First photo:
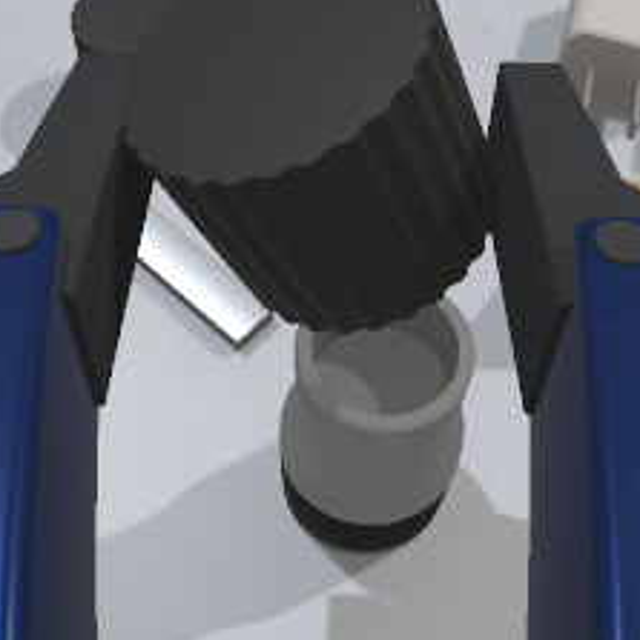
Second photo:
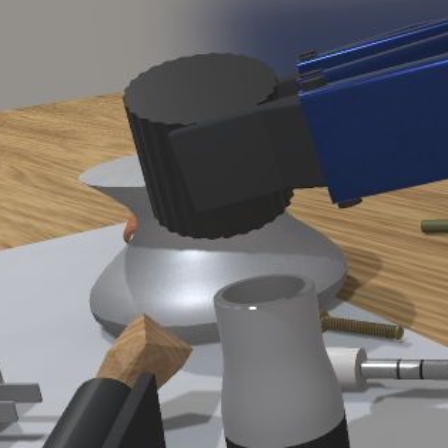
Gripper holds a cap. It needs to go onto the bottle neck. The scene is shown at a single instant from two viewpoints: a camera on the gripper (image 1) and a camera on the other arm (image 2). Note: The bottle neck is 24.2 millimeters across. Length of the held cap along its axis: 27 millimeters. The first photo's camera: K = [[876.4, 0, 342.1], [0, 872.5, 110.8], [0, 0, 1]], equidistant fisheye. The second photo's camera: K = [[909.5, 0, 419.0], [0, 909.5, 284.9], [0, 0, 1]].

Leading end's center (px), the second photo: (223, 197)
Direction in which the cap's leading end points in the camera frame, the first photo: [0.33, 0.63, 0.70]
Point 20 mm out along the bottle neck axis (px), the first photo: (398, 267)
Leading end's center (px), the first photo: (363, 210)
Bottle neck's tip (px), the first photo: (385, 347)
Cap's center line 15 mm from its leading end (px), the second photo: (211, 139)
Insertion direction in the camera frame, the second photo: [0.10, 0.94, 0.32]
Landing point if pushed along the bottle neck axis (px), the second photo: (240, 297)
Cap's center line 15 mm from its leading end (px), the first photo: (316, 128)
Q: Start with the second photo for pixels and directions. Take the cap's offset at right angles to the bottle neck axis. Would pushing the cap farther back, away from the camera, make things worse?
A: No
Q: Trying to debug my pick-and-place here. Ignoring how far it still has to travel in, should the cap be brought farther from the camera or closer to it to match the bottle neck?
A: Farther
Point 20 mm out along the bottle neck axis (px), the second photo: (251, 207)
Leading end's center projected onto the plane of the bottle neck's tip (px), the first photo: (354, 312)
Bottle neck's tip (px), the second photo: (264, 289)
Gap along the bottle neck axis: 23.9 mm
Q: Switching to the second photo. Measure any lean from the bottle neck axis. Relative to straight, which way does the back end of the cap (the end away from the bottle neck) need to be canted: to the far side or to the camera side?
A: Far side
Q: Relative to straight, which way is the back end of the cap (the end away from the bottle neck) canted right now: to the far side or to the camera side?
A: Camera side
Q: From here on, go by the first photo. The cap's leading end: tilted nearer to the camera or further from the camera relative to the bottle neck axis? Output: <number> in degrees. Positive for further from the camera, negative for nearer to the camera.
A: 3
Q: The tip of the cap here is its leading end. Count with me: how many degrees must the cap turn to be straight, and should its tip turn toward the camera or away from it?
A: 3 degrees, toward the camera.
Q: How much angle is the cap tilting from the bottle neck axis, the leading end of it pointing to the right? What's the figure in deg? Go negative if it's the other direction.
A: 21
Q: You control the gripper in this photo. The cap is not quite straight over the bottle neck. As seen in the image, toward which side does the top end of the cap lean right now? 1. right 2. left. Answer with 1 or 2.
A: 2
